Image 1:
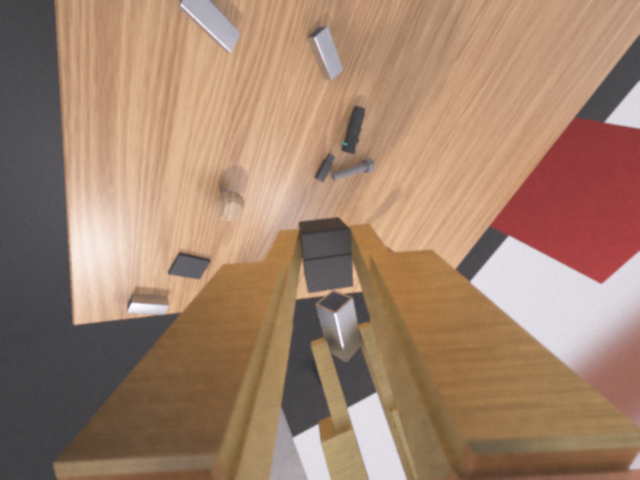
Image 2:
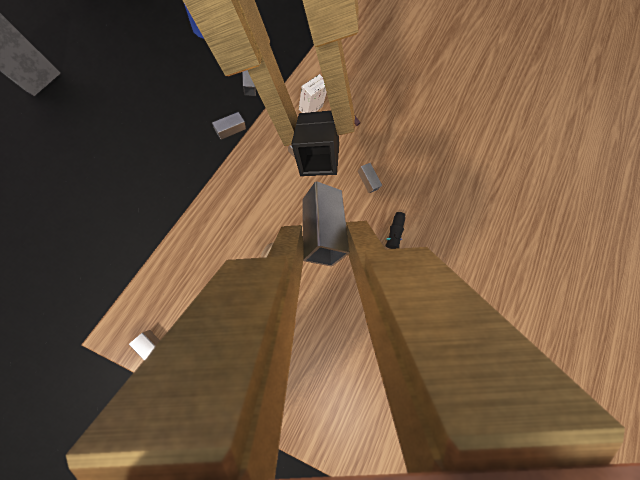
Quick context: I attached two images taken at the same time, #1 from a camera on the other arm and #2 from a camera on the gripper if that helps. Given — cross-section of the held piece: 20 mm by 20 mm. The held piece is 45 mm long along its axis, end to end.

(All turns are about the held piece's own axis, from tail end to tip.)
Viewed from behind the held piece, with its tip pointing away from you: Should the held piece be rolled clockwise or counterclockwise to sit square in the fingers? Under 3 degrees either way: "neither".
Counterclockwise
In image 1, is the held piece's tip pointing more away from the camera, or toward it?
Toward
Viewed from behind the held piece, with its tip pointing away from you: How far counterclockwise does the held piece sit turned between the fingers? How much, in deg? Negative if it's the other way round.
-32
